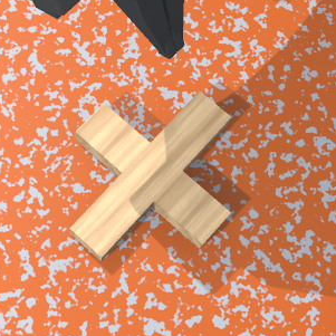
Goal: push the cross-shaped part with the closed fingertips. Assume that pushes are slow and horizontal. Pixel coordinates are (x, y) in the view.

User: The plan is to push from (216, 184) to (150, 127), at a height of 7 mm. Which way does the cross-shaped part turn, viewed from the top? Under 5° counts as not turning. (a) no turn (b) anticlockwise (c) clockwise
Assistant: b
